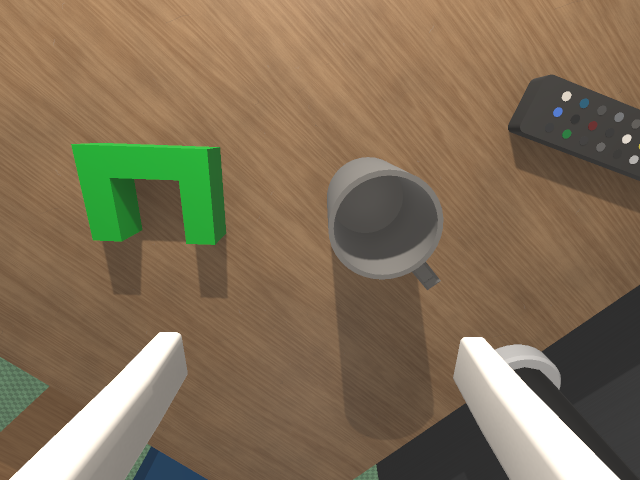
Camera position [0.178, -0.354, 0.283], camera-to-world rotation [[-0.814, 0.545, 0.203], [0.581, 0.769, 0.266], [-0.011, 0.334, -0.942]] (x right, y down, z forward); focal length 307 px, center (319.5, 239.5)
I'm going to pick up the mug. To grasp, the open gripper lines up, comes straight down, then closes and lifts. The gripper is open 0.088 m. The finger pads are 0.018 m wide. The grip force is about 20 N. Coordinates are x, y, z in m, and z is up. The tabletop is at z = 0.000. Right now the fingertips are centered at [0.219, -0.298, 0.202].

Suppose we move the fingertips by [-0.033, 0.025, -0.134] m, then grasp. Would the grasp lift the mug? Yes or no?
Yes

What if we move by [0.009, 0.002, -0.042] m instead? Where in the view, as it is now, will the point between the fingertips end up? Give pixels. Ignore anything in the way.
[307, 304]

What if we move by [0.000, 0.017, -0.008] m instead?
[347, 373]

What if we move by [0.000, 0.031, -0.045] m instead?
[357, 335]

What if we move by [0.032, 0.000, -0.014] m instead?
[254, 371]

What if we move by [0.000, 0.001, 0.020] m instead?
[320, 412]

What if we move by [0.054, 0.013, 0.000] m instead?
[221, 449]

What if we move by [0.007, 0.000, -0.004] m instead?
[303, 359]
